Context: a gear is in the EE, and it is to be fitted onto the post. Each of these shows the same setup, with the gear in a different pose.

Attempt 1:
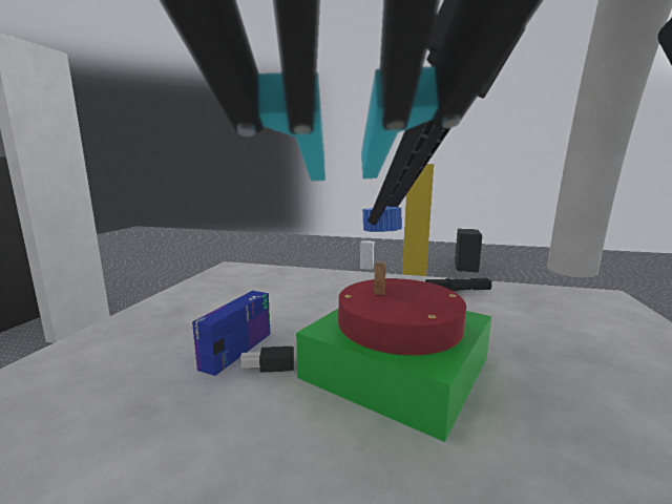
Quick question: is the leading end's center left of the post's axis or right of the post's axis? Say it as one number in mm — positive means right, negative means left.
1
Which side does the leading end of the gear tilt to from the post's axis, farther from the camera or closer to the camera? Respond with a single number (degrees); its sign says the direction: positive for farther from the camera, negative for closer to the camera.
-3
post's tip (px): [380, 262]
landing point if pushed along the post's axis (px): [381, 260]

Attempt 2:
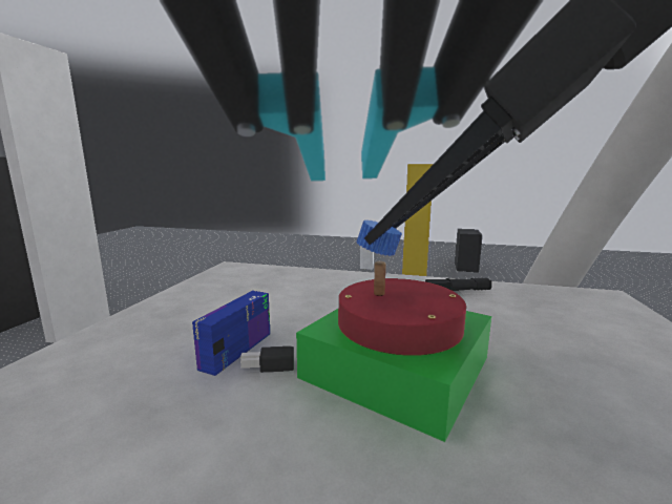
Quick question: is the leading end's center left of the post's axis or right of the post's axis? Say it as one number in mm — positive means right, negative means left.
-4
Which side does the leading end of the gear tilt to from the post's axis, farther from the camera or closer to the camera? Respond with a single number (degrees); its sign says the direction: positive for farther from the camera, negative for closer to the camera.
2
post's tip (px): [380, 262]
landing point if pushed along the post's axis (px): [374, 266]

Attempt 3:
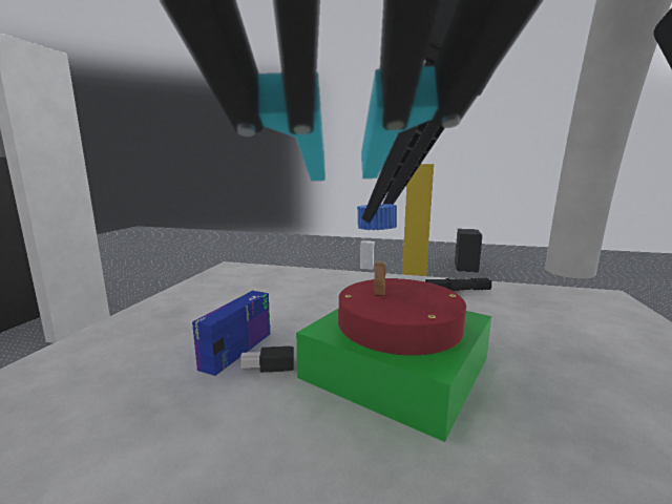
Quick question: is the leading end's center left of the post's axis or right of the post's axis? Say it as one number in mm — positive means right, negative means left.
-3
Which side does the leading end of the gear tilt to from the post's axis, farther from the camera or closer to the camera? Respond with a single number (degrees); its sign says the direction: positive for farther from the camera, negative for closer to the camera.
-1
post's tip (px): [380, 262]
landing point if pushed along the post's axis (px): [376, 261]

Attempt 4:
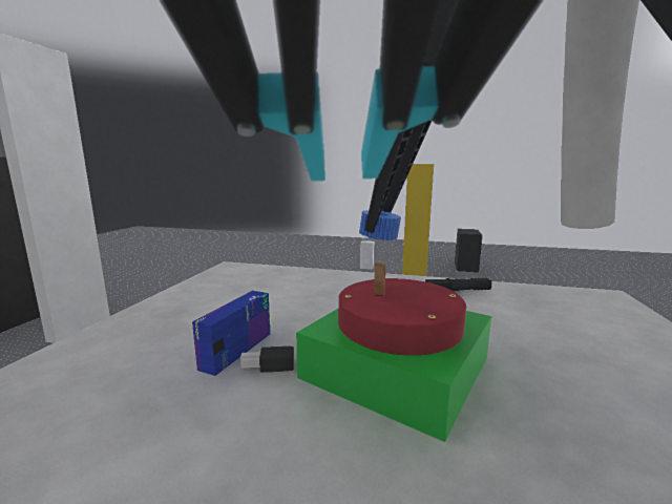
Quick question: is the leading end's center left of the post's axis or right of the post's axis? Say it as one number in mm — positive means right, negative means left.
-2
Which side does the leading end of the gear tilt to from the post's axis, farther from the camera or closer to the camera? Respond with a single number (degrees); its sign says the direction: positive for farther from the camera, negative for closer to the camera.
3
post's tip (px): [380, 262]
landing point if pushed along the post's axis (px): [377, 261]

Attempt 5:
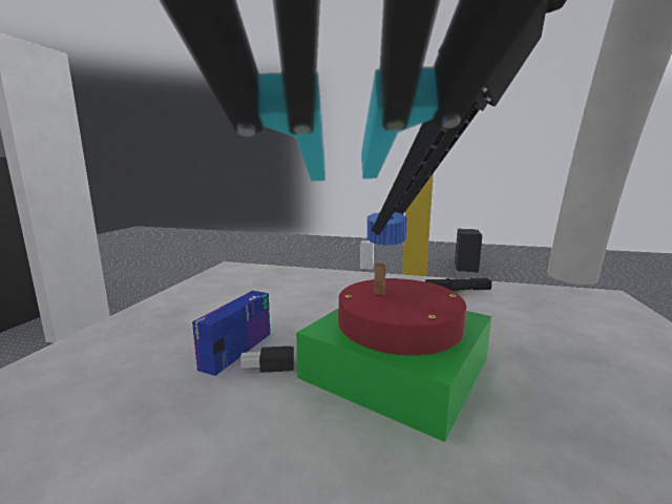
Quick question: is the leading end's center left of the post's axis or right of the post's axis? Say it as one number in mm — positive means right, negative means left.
4
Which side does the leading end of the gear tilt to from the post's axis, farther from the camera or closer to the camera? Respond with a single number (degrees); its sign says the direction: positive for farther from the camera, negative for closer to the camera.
11
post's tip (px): [380, 262]
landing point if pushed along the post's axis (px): [385, 262]

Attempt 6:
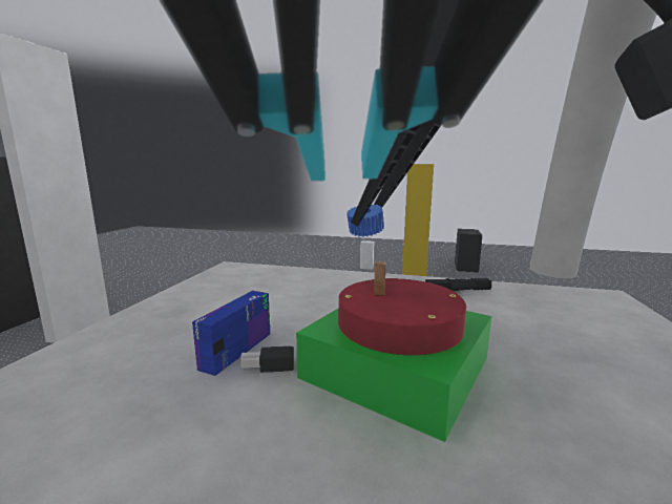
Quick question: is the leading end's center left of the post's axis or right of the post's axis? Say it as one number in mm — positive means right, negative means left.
-12
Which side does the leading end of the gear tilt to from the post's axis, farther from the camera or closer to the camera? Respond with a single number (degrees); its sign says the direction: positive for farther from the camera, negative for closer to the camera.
17
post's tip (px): [380, 262]
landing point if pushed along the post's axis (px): [366, 253]

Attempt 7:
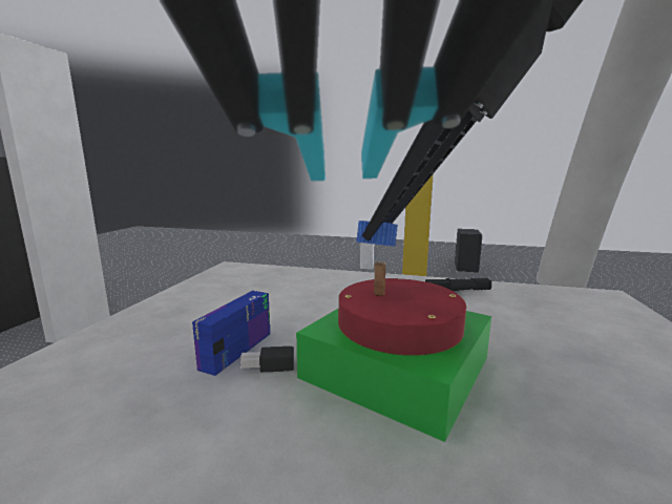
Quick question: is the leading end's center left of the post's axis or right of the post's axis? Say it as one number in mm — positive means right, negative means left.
-4
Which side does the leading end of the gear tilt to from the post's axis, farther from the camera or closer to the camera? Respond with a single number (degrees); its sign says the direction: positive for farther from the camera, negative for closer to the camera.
-12
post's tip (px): [380, 262]
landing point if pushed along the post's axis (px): [375, 263]

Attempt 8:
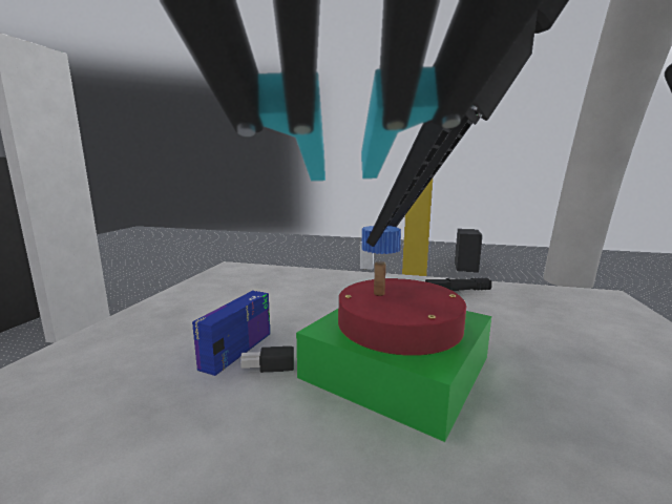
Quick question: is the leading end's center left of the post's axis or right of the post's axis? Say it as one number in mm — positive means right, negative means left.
0
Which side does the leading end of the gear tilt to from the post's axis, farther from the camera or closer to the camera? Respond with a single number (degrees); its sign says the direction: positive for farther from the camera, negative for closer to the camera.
0
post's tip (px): [380, 262]
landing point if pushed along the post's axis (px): [380, 262]
